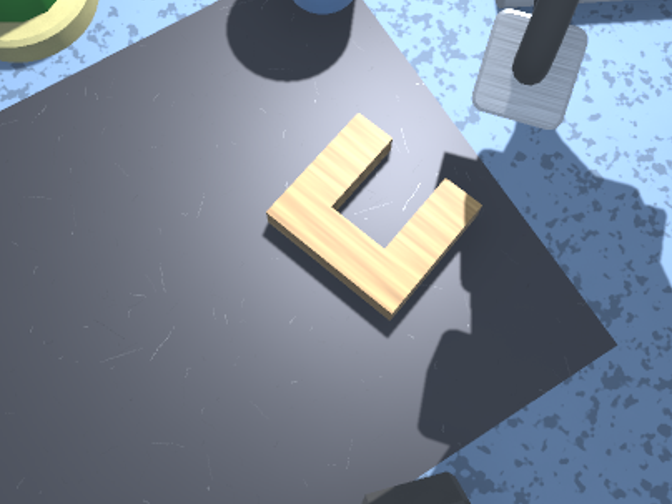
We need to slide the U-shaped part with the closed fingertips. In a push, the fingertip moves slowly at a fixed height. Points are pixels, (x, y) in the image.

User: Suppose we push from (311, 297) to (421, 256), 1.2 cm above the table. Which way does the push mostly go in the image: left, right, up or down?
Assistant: right

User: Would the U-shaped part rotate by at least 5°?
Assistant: Yes.
